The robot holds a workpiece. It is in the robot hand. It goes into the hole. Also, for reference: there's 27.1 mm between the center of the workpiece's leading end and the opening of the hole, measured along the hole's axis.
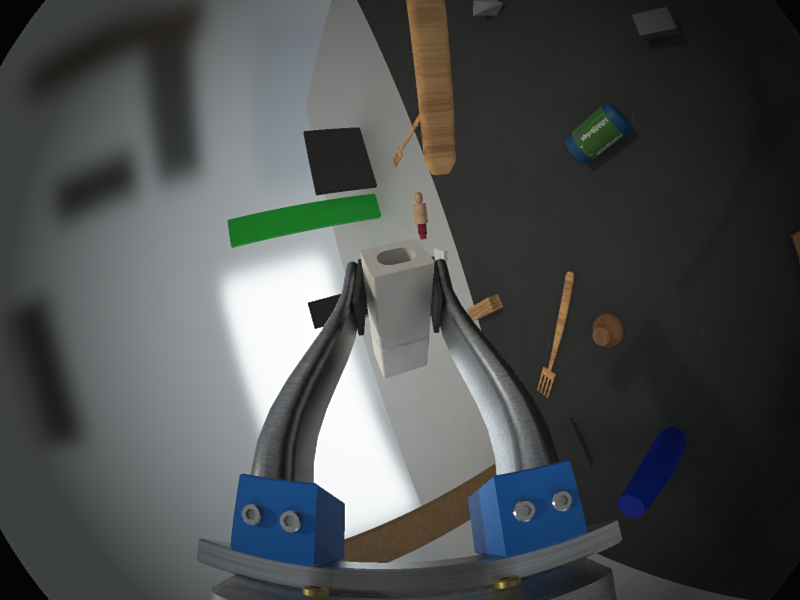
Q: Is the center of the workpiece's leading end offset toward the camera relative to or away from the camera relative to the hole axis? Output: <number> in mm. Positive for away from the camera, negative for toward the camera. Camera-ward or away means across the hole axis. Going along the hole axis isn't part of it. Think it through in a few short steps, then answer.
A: Leading end at (440, 172), hole at (396, 255)
Gap along the axis ≈ 27.1 mm
Pushed straight in, it lands at (436, 245)
Its miss has a component of 11.4 px away from the camera
Scale that way ≈ 1.57 px/mm
Offset = 11.4 / 1.57 = 7.3 mm
=> 7.3
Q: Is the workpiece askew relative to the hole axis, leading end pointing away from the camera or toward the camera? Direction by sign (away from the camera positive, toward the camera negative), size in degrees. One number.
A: 5
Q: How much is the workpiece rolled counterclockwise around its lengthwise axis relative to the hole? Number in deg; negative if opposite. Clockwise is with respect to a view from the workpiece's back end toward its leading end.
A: -17
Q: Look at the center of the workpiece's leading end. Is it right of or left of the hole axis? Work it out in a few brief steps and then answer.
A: Leading end at (440, 172), hole at (396, 255)
Gap along the axis ≈ 27.1 mm
Pushed straight in, it lands at (436, 245)
Its miss has a component of 40.3 px right
Scale that way ≈ 2.9 px/mm
Offset = 40.3 / 2.9 = 13.9 mm
=> Right
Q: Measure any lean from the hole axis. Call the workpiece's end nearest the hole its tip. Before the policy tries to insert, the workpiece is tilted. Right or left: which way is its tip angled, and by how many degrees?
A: Right, 6 degrees
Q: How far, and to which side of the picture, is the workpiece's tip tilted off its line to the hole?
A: 6° to the right
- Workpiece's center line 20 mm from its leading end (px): (436, 110)
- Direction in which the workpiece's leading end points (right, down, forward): [0.11, 0.67, 0.73]
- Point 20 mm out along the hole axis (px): (394, 201)
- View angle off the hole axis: 56 degrees
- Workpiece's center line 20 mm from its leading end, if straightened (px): (443, 109)
